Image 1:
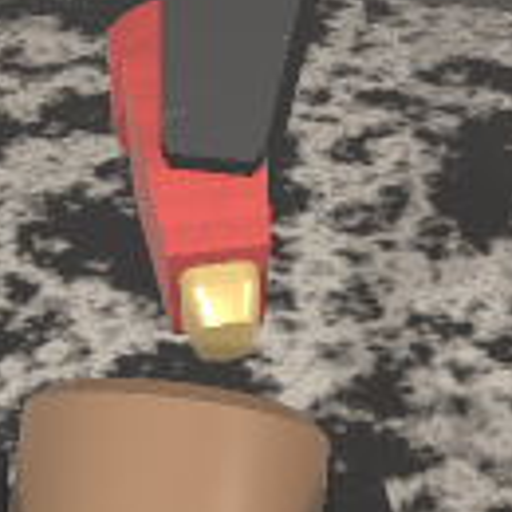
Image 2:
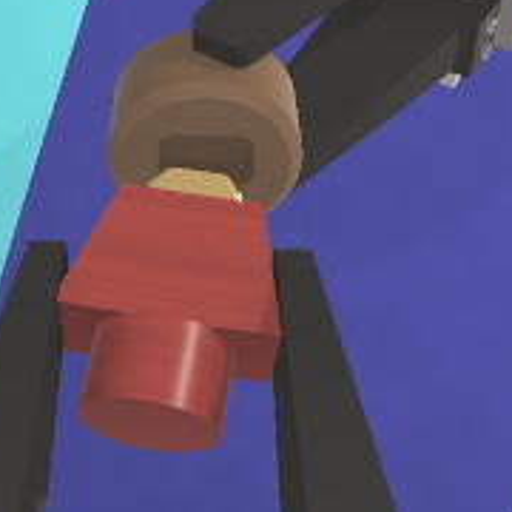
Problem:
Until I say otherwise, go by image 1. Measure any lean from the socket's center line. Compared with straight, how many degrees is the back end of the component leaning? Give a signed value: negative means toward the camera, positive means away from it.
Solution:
+9°

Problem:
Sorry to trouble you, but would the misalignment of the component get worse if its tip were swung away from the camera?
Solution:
No

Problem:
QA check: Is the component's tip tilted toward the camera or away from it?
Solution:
The tip is tilted 9° toward the camera.

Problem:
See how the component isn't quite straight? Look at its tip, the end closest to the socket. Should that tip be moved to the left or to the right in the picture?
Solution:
Left

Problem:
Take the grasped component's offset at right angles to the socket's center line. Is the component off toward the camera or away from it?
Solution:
away

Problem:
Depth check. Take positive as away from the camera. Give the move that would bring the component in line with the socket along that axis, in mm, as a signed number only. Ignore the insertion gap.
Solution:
-1.5

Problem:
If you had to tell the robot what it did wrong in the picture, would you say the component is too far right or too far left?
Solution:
I'd say it's too far right.

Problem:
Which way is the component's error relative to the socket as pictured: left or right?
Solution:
Right
